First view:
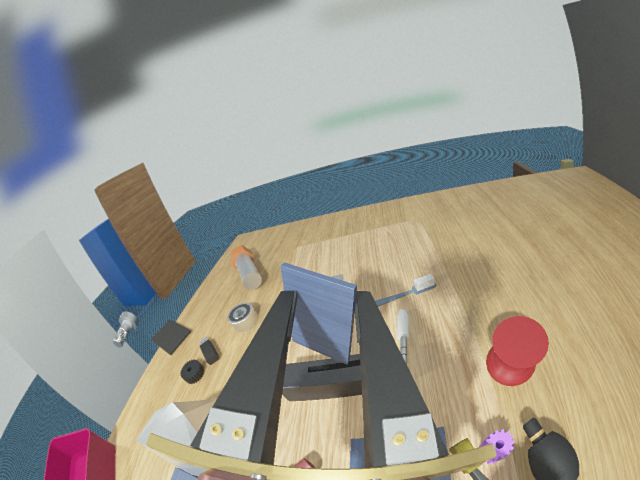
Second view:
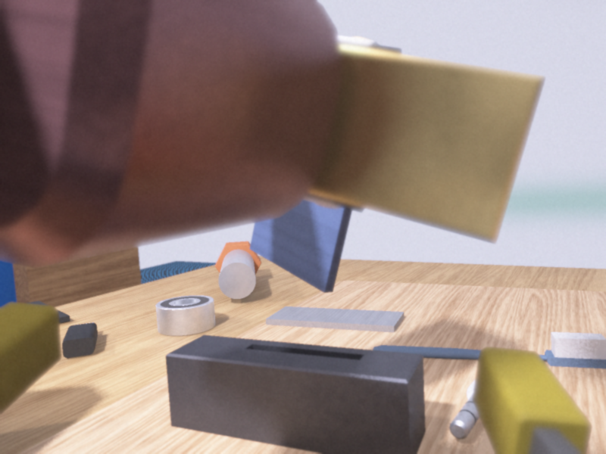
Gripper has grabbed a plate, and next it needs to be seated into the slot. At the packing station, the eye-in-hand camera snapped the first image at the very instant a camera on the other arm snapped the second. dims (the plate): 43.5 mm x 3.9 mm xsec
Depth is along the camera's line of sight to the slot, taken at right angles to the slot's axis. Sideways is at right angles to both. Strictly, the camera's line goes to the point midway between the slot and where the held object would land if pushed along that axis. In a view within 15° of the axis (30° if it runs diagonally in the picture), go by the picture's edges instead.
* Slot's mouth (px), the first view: x=334, y=366
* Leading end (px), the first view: x=320, y=351
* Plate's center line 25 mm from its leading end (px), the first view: x=319, y=329
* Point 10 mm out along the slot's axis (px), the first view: x=331, y=360
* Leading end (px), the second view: x=287, y=269
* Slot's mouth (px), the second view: x=302, y=351
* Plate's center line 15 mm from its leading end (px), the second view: x=296, y=228
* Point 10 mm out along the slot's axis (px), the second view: x=301, y=324
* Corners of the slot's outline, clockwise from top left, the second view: x=244, y=348, x=252, y=344, x=364, y=354, x=359, y=360
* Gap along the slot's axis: 31.5 mm
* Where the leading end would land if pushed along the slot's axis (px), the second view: x=292, y=355
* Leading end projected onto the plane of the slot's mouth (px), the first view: x=332, y=372

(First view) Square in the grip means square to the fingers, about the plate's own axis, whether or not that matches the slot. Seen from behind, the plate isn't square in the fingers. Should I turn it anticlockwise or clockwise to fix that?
anticlockwise

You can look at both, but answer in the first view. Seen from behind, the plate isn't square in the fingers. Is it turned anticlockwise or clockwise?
clockwise

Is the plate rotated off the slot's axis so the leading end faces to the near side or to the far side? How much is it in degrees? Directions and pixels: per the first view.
7 degrees to the far side

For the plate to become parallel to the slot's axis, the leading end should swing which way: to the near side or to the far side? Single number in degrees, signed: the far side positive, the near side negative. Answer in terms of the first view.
-7

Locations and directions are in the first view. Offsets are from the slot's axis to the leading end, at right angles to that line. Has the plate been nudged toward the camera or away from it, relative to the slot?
Toward it

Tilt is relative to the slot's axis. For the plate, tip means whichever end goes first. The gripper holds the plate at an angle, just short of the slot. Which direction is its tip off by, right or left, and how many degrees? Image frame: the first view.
Left, 15 degrees

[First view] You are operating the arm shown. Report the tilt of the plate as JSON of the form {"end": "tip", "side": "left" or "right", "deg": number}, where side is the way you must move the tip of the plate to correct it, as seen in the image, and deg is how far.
{"end": "tip", "side": "right", "deg": 15}

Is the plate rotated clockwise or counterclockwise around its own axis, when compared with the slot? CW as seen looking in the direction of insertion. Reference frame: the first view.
Clockwise

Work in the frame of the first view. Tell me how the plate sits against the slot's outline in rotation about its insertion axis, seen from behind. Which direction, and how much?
Clockwise, 26 degrees

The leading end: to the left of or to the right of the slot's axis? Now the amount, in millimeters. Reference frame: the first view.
3.7 mm left

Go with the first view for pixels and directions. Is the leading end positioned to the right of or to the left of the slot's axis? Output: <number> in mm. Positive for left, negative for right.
3.7
